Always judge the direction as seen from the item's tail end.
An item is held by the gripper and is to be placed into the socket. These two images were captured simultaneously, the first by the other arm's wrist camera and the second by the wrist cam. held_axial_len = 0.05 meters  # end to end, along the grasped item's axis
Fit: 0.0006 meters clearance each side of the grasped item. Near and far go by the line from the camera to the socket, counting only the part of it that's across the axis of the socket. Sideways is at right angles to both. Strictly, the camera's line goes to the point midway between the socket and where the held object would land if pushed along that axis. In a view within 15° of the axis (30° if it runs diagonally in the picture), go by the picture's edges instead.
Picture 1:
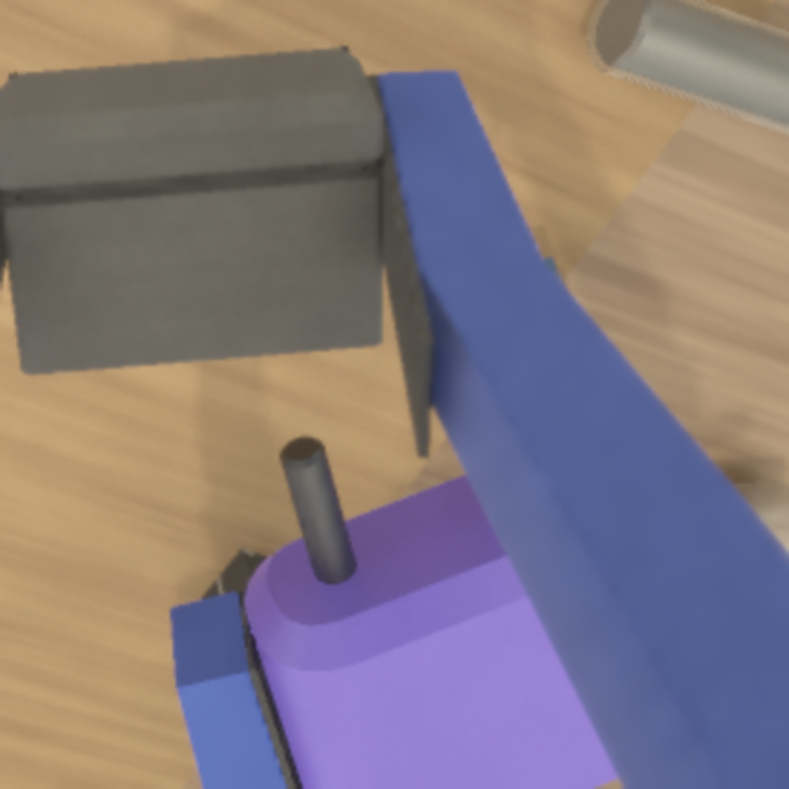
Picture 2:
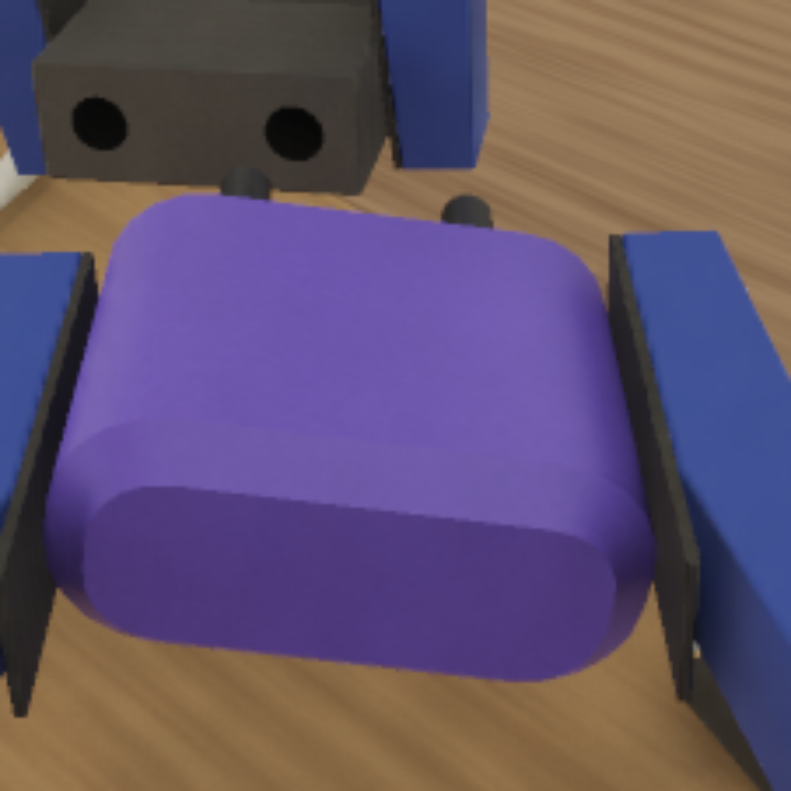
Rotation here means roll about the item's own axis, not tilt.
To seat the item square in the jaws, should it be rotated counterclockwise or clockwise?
counterclockwise
